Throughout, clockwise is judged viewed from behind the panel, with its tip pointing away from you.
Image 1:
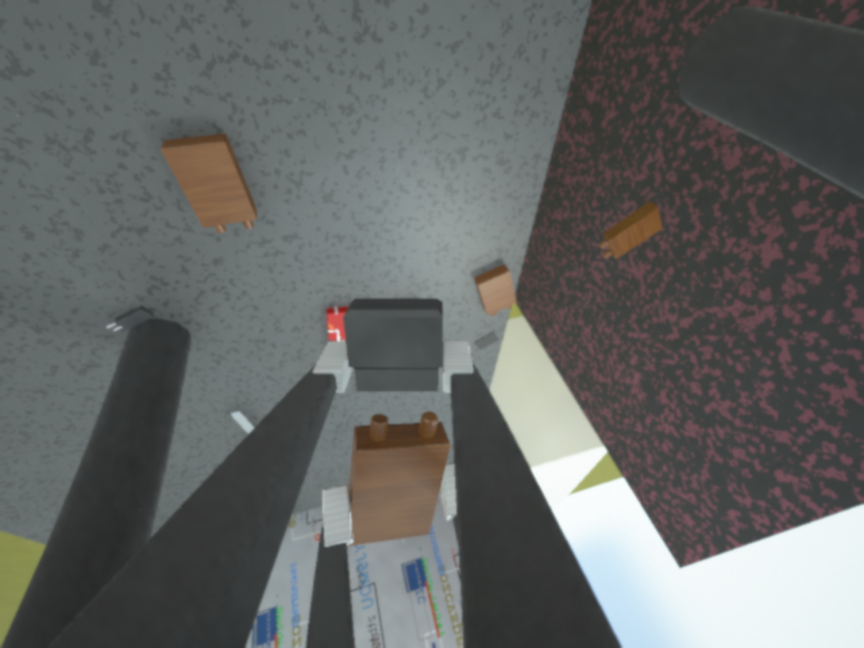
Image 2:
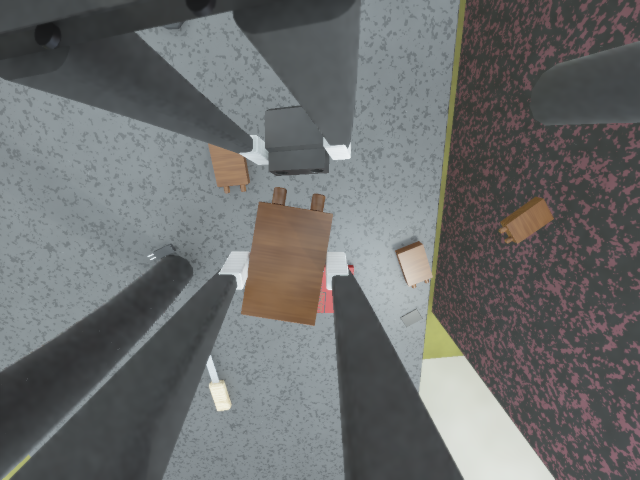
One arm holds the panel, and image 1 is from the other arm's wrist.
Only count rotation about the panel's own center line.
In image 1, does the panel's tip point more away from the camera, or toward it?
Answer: toward

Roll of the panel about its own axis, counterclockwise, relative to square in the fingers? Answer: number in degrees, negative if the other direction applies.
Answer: 0.2

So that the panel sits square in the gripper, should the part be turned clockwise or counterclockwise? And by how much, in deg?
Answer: clockwise, 0.2°
